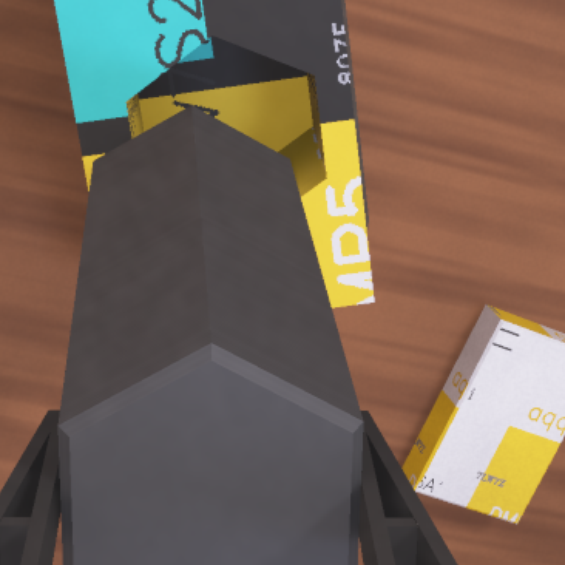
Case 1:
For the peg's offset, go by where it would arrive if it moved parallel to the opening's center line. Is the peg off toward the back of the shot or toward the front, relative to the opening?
Toward the back
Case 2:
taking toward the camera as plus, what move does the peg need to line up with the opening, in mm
+5.6 mm
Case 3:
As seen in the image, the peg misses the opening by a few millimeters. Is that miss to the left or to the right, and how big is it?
To the left, 6.4 mm
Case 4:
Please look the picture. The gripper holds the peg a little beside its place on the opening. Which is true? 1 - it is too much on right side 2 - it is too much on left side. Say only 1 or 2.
2
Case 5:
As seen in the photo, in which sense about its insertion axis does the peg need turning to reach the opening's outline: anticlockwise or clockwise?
anticlockwise
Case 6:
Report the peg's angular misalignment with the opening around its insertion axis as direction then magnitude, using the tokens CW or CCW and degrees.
CW 8
